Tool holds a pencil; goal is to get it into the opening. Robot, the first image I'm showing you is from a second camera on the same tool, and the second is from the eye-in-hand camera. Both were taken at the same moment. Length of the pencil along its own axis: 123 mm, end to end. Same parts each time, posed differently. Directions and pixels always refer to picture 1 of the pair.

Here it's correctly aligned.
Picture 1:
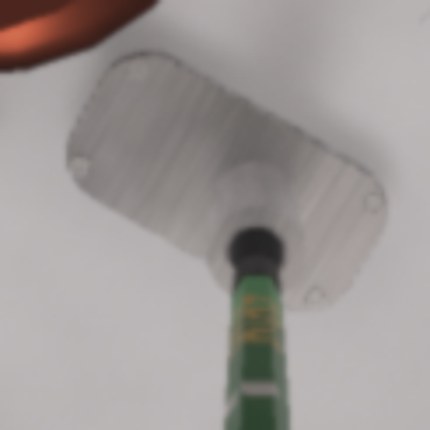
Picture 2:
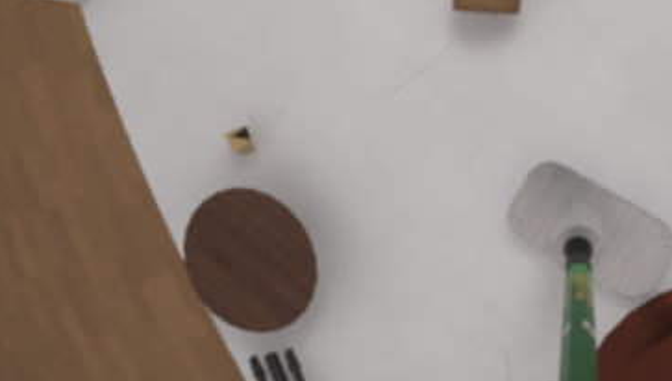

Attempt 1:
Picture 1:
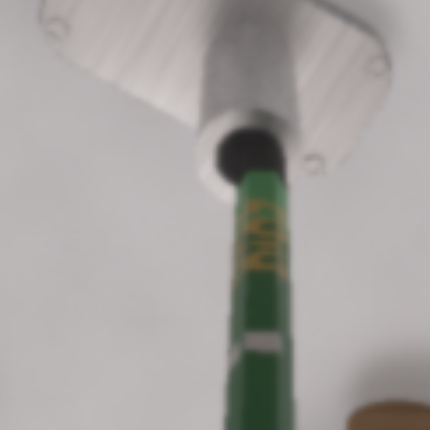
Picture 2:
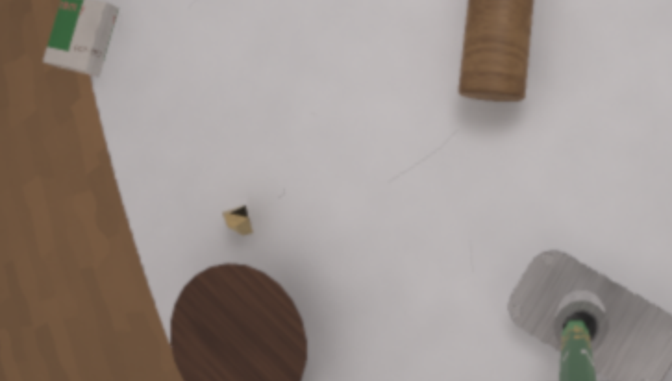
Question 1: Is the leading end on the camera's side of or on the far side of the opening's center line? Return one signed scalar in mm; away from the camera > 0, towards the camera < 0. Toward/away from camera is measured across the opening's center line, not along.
0.5

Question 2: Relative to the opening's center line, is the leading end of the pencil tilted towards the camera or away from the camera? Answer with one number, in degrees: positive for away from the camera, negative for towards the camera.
1

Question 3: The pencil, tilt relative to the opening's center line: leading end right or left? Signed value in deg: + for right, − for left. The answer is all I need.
1
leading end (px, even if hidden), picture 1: [261, 160]
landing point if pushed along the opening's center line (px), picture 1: [261, 160]

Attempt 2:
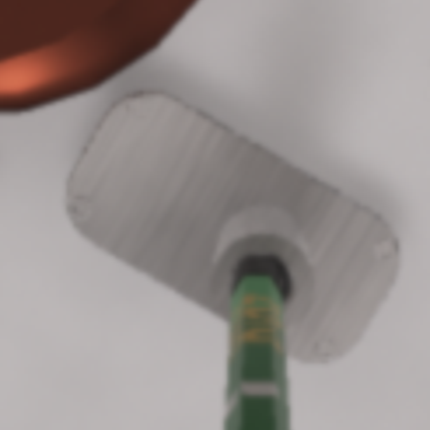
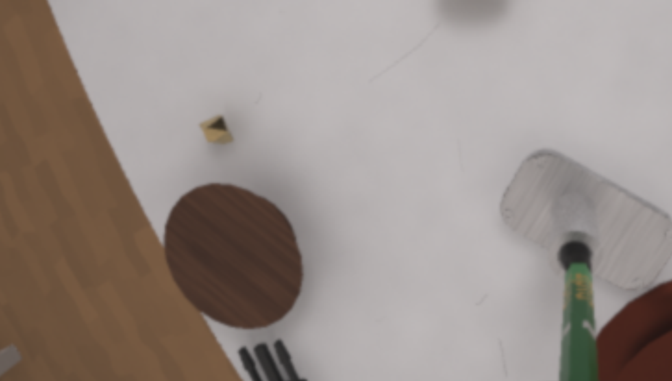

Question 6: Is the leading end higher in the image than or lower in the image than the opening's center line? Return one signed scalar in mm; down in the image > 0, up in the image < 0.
-1.7

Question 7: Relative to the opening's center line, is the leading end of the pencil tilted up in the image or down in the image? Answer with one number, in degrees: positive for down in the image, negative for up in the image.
-6

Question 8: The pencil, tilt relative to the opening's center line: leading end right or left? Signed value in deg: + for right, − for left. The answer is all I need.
-1
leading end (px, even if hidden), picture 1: [256, 277]
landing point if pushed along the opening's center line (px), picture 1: [256, 275]

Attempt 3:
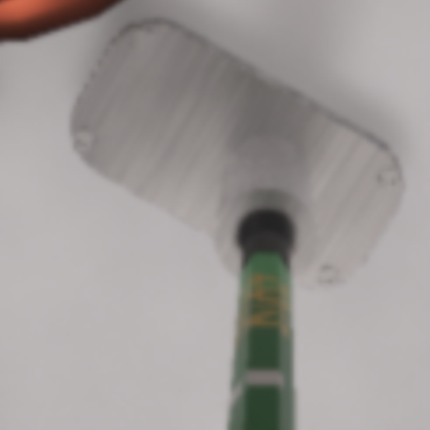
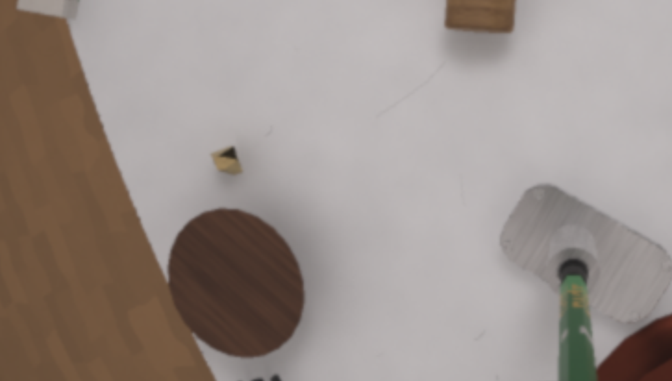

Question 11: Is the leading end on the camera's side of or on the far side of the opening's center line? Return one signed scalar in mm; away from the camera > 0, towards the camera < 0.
0.7

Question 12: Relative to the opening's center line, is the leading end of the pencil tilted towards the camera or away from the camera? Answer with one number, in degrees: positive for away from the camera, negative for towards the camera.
0

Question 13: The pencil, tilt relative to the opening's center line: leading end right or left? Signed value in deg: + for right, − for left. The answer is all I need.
0
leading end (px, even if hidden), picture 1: [266, 252]
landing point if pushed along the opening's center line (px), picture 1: [266, 241]
